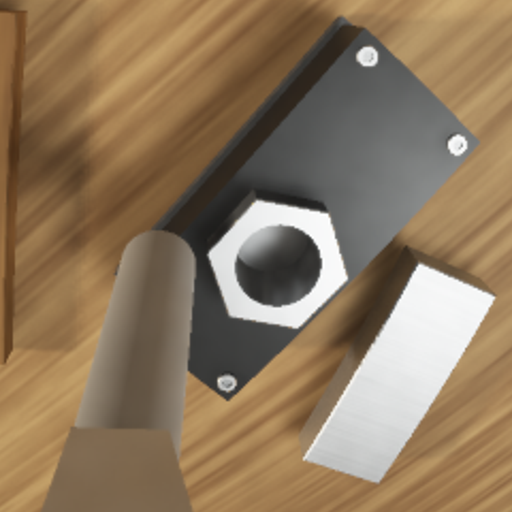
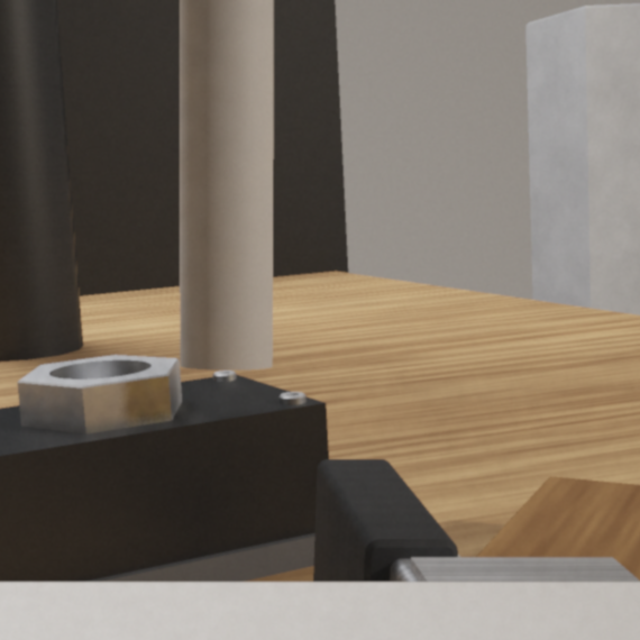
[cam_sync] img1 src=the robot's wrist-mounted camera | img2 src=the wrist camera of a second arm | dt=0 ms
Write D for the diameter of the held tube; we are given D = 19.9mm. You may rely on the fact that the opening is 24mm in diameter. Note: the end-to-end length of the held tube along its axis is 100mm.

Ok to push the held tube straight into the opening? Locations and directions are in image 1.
Not yet. Swing the held tube's tail end 6 degrees toward the camera, pivoting on its tip. Move the held tube 32 mm right and 3 mm away from the camera. Then push it straight in.
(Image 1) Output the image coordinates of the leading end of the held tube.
(158, 263)
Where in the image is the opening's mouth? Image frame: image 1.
(278, 266)
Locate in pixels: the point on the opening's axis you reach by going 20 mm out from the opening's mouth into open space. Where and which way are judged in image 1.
(286, 296)
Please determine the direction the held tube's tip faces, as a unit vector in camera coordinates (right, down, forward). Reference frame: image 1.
[0.12, -0.40, 0.91]
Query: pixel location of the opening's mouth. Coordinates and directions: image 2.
(100, 369)
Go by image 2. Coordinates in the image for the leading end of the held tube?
(226, 366)
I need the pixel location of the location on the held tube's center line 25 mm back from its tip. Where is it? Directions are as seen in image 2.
(226, 250)
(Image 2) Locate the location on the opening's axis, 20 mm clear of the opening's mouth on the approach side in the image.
(93, 284)
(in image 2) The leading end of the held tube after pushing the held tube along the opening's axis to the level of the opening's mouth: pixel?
(226, 372)
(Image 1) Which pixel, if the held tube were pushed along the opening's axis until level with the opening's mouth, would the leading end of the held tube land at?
(158, 261)
